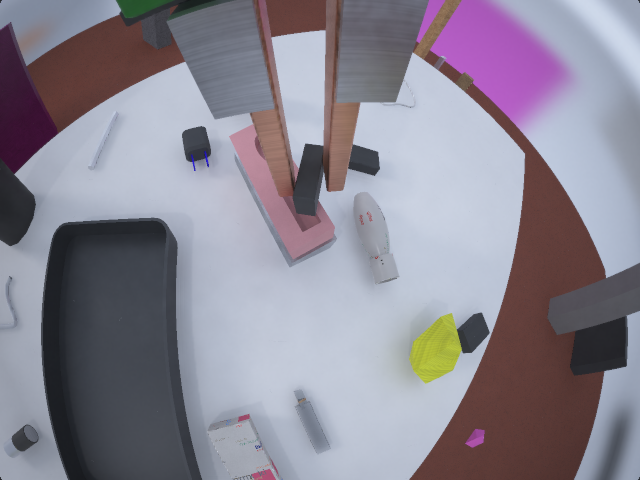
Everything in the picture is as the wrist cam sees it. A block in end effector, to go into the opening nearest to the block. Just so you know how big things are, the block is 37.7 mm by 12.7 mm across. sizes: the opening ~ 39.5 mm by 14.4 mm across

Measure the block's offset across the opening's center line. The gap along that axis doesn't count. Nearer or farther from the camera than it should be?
farther
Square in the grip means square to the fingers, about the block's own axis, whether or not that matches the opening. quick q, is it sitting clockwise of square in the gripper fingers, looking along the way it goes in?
yes
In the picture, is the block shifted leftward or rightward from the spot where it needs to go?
It's shifted rightward.
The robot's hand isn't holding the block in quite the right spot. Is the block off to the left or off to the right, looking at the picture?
It's off to the right.
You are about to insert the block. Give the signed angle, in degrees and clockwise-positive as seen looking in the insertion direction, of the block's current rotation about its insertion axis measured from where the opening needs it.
+39°
